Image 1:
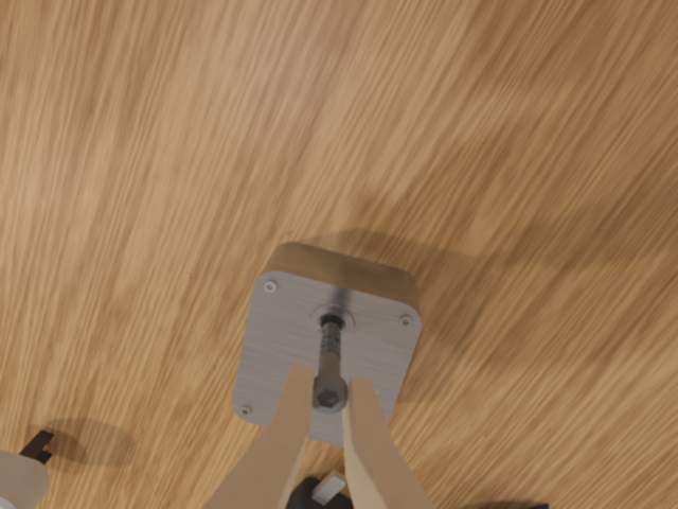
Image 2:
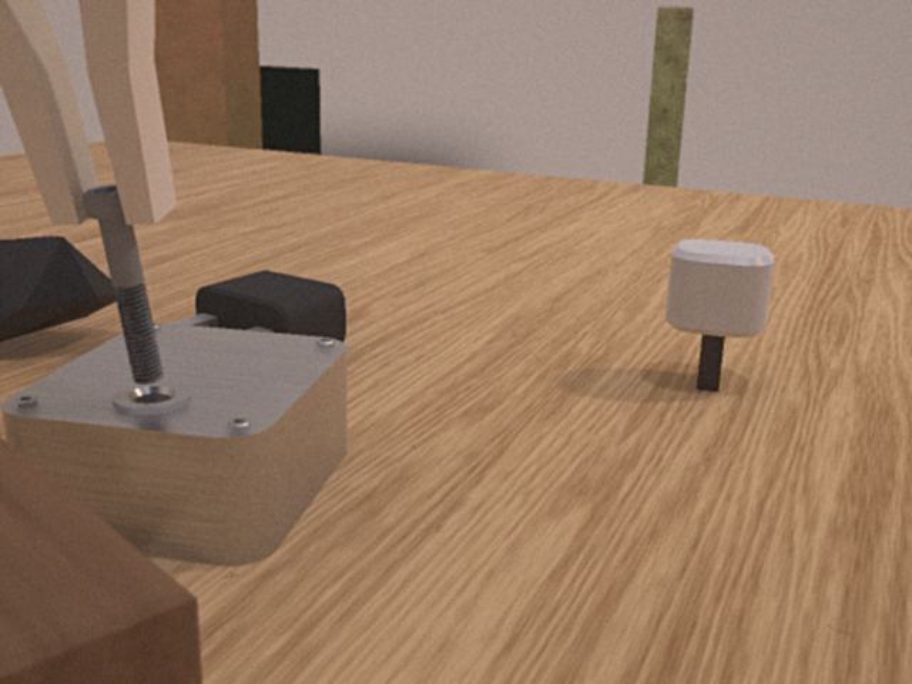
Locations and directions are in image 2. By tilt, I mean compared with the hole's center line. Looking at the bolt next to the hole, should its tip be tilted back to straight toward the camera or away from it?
Its tip should be tilted back toward the camera.
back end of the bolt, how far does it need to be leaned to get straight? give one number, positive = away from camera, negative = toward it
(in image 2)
+4°
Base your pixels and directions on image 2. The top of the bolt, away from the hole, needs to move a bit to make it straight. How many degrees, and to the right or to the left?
7° to the right
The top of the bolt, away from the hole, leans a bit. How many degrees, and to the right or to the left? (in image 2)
7° to the left
